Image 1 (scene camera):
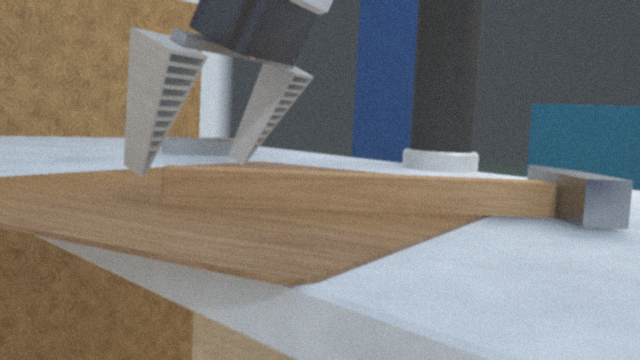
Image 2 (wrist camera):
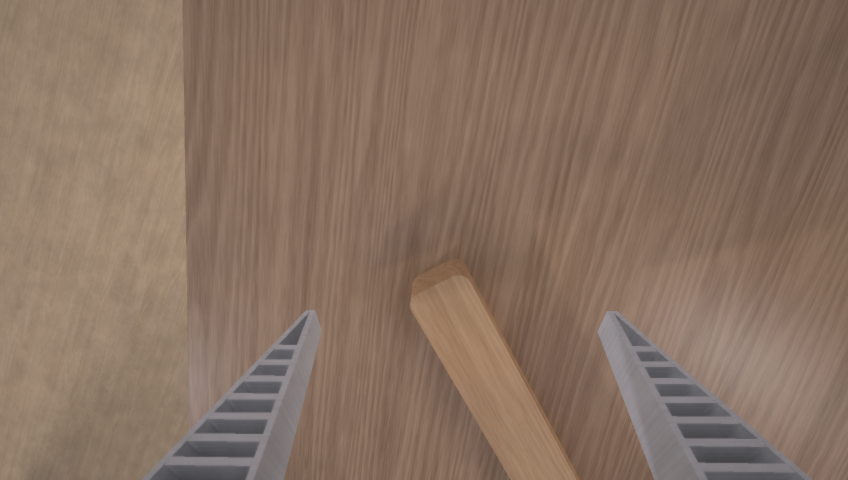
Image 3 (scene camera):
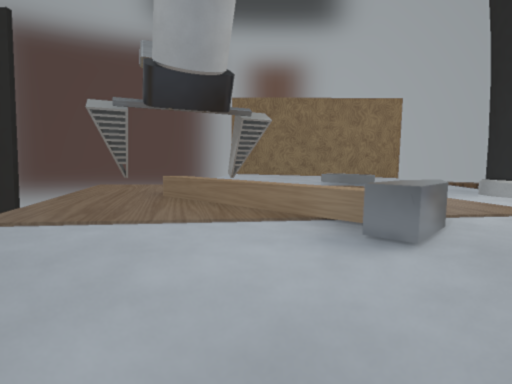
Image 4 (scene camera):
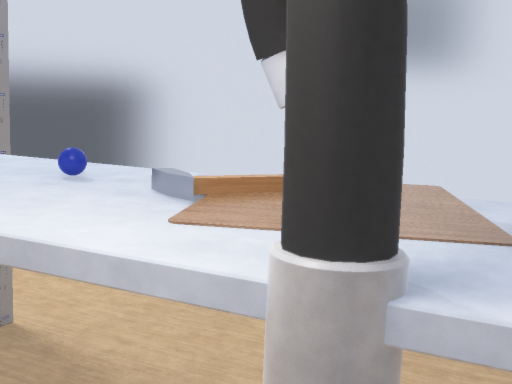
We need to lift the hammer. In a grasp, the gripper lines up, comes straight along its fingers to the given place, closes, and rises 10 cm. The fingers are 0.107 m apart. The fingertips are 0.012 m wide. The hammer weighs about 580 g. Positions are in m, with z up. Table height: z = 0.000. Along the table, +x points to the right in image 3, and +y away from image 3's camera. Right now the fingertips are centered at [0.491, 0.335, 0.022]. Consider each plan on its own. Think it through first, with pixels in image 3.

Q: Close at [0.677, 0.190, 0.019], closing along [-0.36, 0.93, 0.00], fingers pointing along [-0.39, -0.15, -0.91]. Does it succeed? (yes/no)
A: Open fingertips: [365, 188] and [510, 206]
Their height above the table: 0.019 m
Way in: clear.
The fingers overlap it by 0.013 m from their tips.
Width at the pads: 0.035 m
Once gripped, the pads press on it about 10° from head-on.
Weight: about 580 g
Center of mass: [386, 202]
The pads can hold that.
Answer: yes

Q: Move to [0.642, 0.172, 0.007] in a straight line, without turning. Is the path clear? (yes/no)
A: Path of the gripper's tip: [181, 175] to [375, 217]
Height above the table: 0.022 m to 0.007 m
After 0.183 m, a finger hits the hammer at [417, 180].
Answer: no

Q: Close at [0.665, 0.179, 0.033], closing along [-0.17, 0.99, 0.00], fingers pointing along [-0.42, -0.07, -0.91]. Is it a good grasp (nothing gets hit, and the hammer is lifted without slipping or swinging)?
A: Open fingertips: [366, 170] and [486, 176]
Their height above the table: 0.033 m
Way in: clear.
Between the pads: nothing. They close 0.004 m short of it.
Answer: No

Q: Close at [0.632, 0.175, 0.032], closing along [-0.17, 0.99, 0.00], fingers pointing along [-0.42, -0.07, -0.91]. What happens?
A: Open fingertips: [325, 171] and [417, 178]
Their height above the table: 0.032 m
Way in: clear.
Between the pads: nothing. They close 0.002 m short of it.
Answer: The fingers miss it, and close on air.

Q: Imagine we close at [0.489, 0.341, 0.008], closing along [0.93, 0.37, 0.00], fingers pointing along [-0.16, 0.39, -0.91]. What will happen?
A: Open fingertips: [128, 188] and [227, 187]
Their height above the table: 0.008 m
Way in: clear.
The fingers overlap it by 0.017 m from their tips.
Width at the pads: 0.034 m
Once gripped, the pads press on it about 15° from head-on.
Weight: about 580 g
Center of mass: [386, 202]
That's more twist than the pads can resist.
Answer: It swings in the fingers, since they grip too far from its center of mass.

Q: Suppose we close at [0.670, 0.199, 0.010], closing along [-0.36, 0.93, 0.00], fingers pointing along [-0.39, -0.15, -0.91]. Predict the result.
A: Open fingertips: [352, 198] and [481, 220]
Their height above the table: 0.010 m
Way in: clear.
The fingers overlap it by 0.023 m from their tips.
Width at the pads: 0.038 m
Once gripped, the pads press on it about 5° from head-on.
Weight: about 580 g
Center of mass: [386, 202]
The pads can hold that.
Answer: It's held firmly, and lifts cleanly.
